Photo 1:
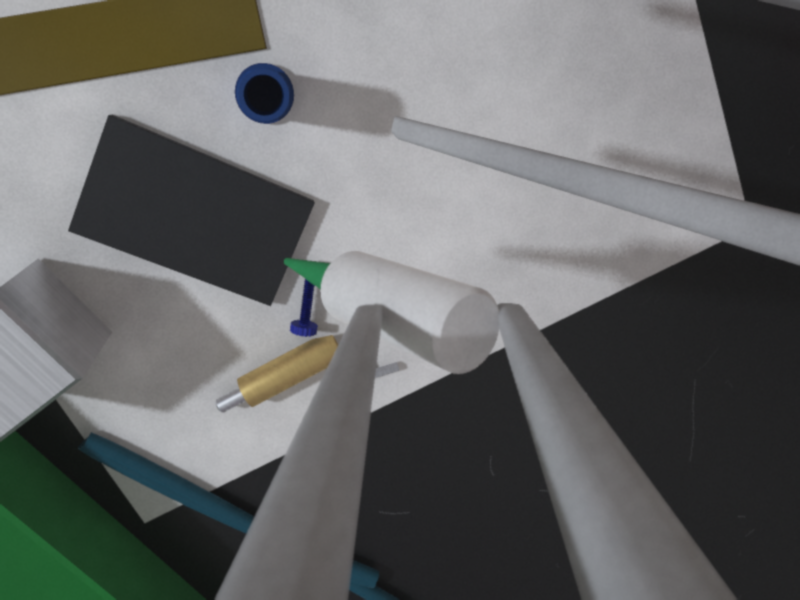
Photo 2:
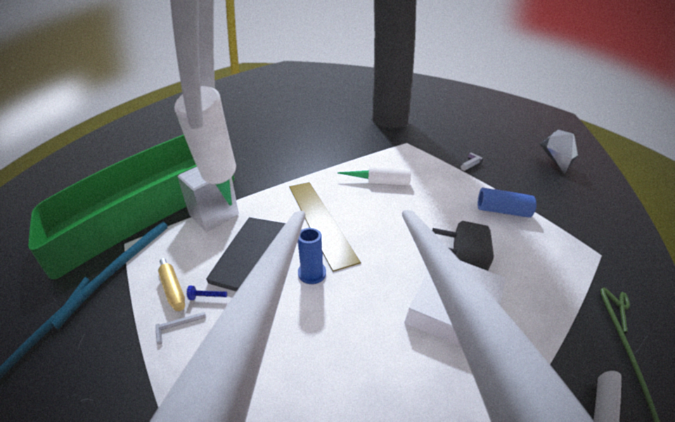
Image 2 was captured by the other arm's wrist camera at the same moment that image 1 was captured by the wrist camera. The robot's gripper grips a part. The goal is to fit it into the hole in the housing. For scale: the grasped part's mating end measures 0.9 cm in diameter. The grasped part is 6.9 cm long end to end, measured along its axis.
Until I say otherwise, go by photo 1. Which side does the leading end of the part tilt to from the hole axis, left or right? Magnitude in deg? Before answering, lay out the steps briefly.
Leading end at (286, 261)
50 mm back along its center line: (404, 306)
If it were straight, that would be at (293, 327)
The difference has a component of 114.5 px right
At about 5.24 px/mm, that's 114.5 / 5.24 = 21.9 mm
Its rear end leans asin(21.9 / 50) = 26° that way, so its leading end points left
Final answer: Left, 26°

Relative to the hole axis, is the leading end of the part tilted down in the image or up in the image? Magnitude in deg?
Down, 1°

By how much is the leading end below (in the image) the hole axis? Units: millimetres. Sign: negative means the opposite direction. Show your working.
Leading end at (286, 261), hole at (263, 95)
Gap along the axis ≈ 30.1 mm
Pushed straight in, it lands at (284, 236)
Its miss has a component of 141.5 px down in the image
Scale that way ≈ 3.55 px/mm
Offset = 141.5 / 3.55 = 39.9 mm
Final answer: 39.9

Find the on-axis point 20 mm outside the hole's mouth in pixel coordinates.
(263, 96)

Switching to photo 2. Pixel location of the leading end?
(230, 204)

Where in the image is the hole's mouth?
(309, 235)

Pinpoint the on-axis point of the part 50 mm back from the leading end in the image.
(207, 138)

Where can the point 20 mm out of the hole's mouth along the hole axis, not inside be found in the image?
(307, 207)

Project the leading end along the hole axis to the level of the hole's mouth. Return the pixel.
(241, 247)

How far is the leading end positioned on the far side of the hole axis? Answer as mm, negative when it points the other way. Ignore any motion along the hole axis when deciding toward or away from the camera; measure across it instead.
-1.4
